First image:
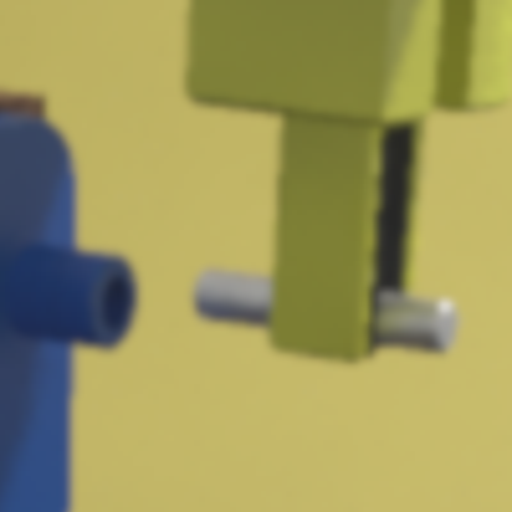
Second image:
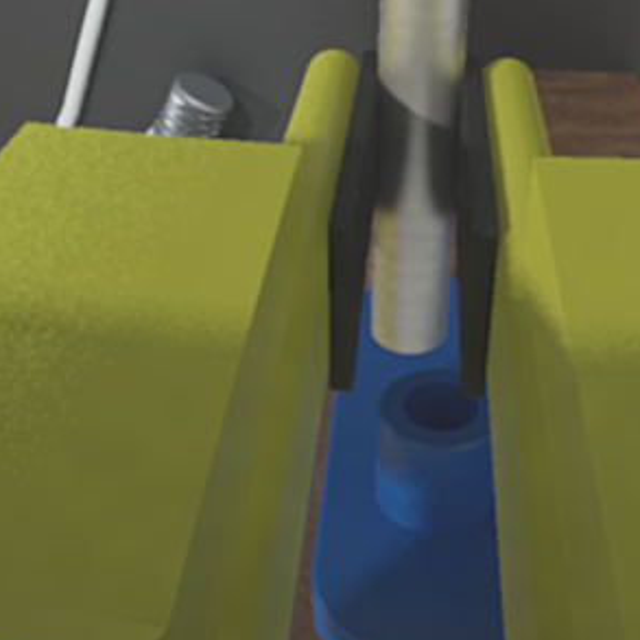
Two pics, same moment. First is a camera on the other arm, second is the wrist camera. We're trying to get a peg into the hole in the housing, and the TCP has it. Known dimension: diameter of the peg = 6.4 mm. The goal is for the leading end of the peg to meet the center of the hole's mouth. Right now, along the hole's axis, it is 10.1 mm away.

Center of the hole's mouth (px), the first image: (116, 303)
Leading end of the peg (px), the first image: (202, 293)
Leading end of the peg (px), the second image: (409, 335)
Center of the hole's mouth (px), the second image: (440, 406)
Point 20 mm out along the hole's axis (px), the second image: (452, 227)
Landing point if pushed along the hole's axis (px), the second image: (405, 419)
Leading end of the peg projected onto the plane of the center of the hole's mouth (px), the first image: (129, 283)

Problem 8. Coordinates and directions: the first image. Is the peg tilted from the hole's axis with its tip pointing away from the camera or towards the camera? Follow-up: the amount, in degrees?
0°

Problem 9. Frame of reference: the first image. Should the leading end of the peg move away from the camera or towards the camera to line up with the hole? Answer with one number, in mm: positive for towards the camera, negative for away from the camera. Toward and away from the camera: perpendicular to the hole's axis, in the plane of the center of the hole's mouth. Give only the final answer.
2.7
